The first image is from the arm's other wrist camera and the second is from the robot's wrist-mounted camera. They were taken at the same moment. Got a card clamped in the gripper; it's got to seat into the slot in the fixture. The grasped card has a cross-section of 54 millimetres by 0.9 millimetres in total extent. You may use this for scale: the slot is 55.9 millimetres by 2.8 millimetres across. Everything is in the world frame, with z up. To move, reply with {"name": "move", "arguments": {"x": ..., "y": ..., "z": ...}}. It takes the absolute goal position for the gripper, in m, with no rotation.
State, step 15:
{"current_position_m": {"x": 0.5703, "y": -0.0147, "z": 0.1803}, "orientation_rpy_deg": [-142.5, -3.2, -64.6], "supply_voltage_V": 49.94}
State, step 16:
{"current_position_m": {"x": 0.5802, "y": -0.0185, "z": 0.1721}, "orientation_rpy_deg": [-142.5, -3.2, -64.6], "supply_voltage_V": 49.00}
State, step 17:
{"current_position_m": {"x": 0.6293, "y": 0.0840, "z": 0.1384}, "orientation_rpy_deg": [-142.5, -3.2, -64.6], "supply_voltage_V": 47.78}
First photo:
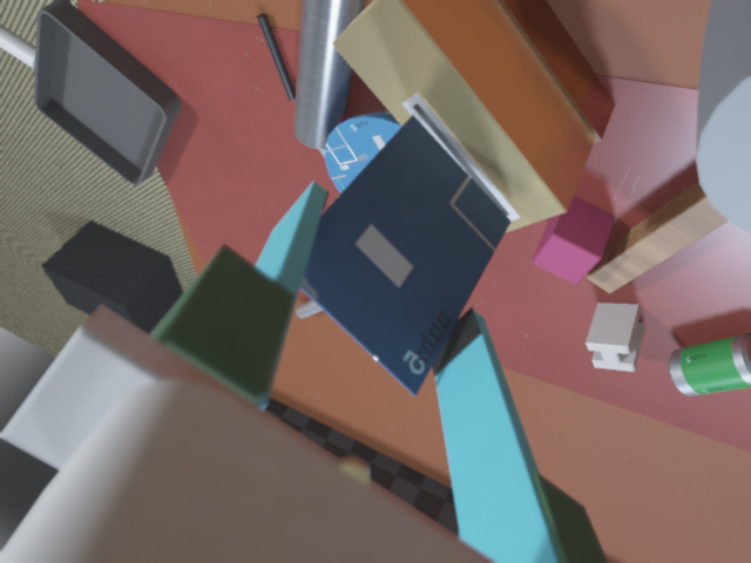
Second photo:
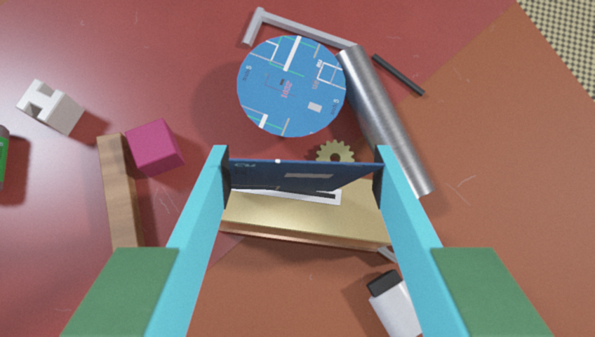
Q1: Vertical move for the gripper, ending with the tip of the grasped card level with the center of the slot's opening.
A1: {"name": "move", "arguments": {"x": 0.6293, "y": 0.0840, "z": 0.1350}}
